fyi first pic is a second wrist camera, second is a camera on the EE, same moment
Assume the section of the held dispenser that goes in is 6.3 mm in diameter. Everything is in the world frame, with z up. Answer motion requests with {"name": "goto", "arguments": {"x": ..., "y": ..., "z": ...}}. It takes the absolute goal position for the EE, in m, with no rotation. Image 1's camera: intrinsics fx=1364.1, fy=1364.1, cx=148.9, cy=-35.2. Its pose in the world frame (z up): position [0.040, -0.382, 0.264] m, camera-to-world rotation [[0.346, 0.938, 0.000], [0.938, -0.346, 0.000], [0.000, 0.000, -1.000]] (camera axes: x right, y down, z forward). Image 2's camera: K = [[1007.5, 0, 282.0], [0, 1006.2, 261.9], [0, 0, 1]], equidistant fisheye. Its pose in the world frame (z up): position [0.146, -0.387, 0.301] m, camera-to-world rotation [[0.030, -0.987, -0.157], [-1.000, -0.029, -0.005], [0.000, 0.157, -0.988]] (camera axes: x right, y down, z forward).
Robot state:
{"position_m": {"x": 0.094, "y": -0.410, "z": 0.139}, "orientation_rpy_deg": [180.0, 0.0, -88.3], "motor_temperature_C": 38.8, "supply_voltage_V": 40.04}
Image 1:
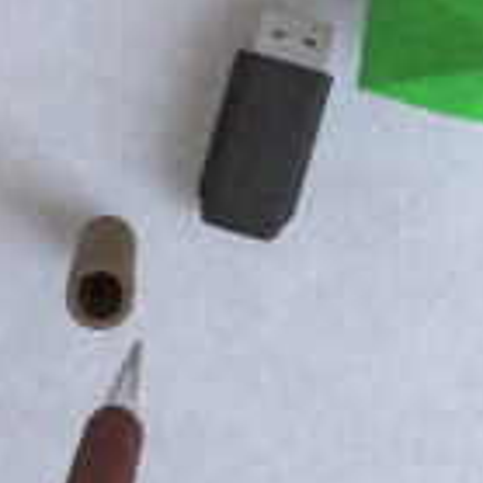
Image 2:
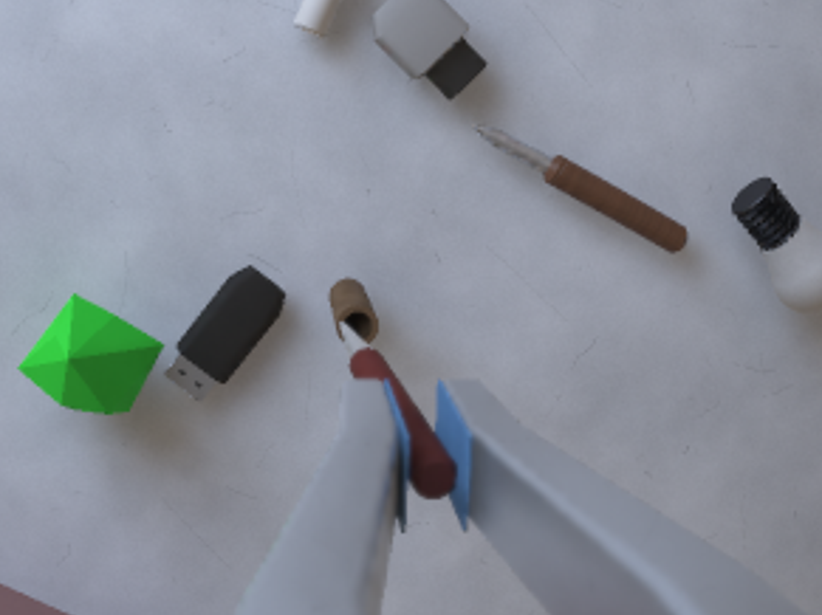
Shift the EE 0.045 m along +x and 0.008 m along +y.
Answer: {"name": "goto", "arguments": {"x": 0.139, "y": -0.402, "z": 0.139}}
